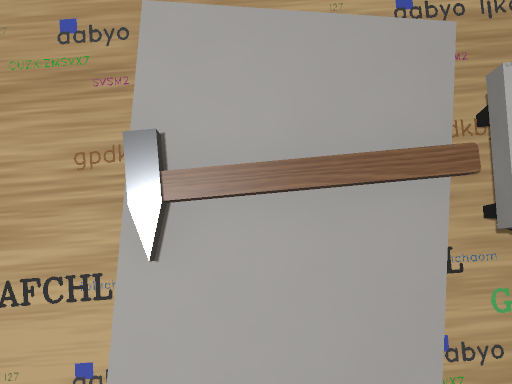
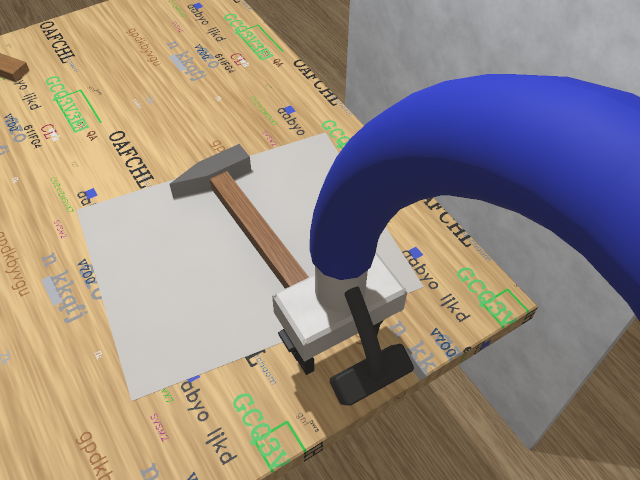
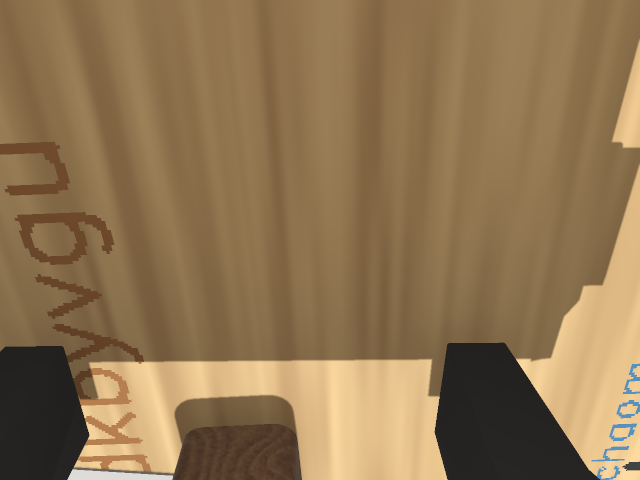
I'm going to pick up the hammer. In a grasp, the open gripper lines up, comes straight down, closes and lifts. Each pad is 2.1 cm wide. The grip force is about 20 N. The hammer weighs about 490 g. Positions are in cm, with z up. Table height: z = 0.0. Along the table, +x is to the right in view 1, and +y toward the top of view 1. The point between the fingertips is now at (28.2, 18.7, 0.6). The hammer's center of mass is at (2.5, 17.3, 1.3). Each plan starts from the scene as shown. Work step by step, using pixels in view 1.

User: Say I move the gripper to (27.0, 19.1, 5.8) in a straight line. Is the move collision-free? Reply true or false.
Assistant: Path of the gripper's tip: (492, 165) to (502, 150)
Height above the table: 0.6 cm to 5.8 cm
Nothing is in the way.
Answer: true

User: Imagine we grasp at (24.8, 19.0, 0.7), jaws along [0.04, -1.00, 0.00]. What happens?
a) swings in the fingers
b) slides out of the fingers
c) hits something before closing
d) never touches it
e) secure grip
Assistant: Open fingertips: (447, 122) and (453, 201)
Their height above the table: 0.7 cm
Way in: clear.
The fingers overlap it by 1.3 cm from their tips.
Width at the pads: 2.4 cm
Once gripped, the pads press on it head-on.
Weight: about 490 g
Center of mass: (170, 182), 22.4 cm horizontally from the middle of where it's gripped
That's more twist than the pads can resist.
Answer: a

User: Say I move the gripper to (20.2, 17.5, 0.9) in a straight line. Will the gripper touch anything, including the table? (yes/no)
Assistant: Path of the gripper's tip: (492, 165) to (394, 180)
Height above the table: 0.6 cm to 0.9 cm
Nothing is in the way.
Answer: no

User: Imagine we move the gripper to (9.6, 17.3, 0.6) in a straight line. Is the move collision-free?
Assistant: Path of the gripper's tip: (492, 165) to (260, 182)
Height above the table: 0.6 cm to 0.6 cm
Nothing is in the way.
Answer: Yes
